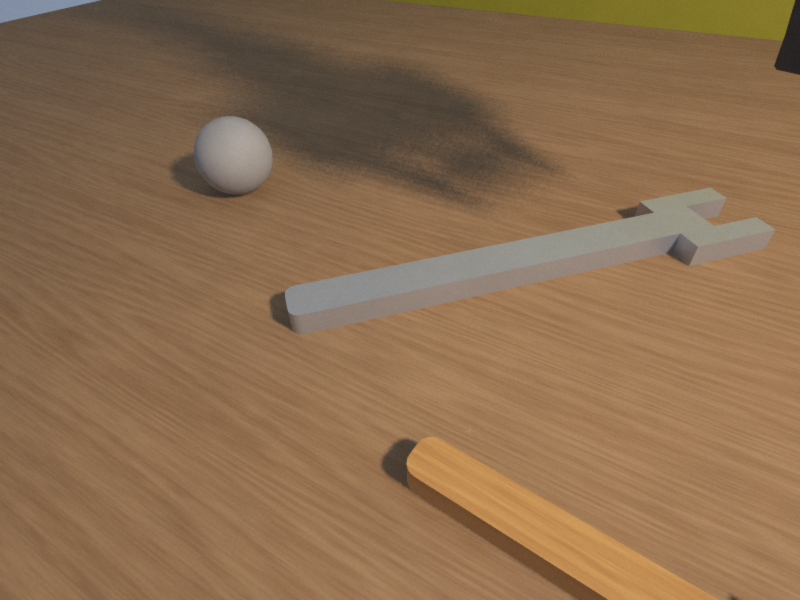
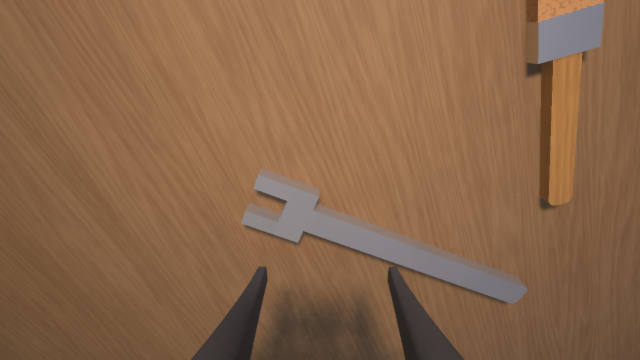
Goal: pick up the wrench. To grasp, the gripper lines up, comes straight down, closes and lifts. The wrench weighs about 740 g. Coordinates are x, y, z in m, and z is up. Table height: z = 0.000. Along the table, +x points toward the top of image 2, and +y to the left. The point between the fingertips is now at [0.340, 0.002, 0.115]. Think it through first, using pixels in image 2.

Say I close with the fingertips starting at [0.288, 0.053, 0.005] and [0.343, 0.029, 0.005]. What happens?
Open fingertips: [269, 231] and [294, 176]
Their height above the table: 0.005 m
Way in: clear.
The fingers overlap it by 0.008 m from their tips.
Width at the pads: 0.050 m
Once gripped, the pads press on it head-on.
Weight: about 740 g
Center of mass: [381, 242], 0.095 m horizontally from the middle of where it's gripped
That's more twist than the pads can resist.
Answer: It swings in the fingers, since they grip too far from its center of mass.
